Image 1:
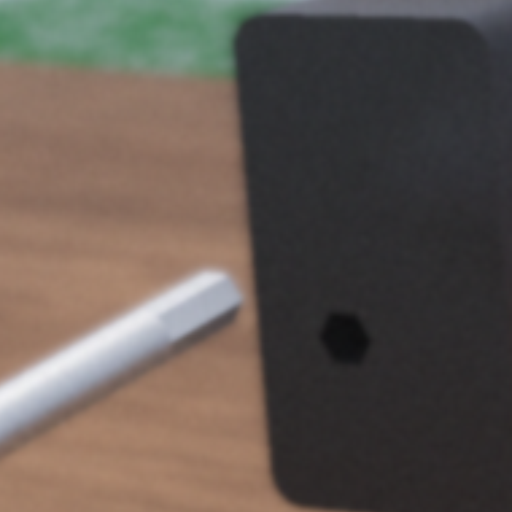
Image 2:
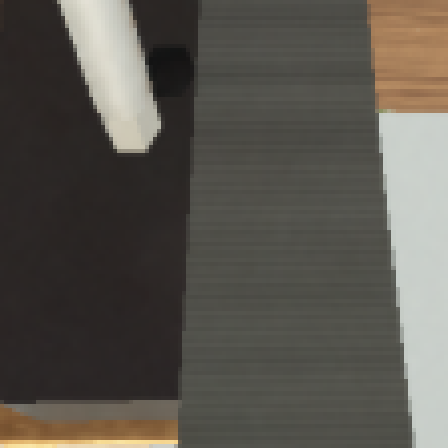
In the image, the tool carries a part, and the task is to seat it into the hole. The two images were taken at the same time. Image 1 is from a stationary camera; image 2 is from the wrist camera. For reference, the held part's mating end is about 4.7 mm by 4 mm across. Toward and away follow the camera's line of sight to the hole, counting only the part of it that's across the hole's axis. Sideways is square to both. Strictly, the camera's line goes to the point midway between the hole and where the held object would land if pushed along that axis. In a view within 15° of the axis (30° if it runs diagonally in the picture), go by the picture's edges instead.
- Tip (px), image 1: (221, 296)
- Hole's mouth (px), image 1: (345, 339)
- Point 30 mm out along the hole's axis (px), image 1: (147, 439)
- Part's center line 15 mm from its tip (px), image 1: (108, 361)
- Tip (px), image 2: (133, 127)
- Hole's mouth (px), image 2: (168, 71)
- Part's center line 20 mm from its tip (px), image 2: (109, 52)
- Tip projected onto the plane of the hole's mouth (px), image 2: (163, 166)
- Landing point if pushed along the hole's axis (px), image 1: (337, 243)

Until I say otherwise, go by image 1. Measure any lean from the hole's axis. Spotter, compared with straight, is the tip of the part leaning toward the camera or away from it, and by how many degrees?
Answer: Toward the camera, 5.1°

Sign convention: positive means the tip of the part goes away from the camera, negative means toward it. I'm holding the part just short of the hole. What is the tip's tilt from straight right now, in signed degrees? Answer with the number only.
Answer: -5.1

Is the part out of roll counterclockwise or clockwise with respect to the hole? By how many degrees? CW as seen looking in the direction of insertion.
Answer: 0.0°

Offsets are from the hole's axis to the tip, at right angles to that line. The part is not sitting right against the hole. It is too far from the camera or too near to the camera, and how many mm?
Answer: Too near to the camera, by 4 mm.

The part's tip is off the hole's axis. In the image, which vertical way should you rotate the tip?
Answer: Down

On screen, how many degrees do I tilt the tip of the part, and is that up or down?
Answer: 3.4°, down
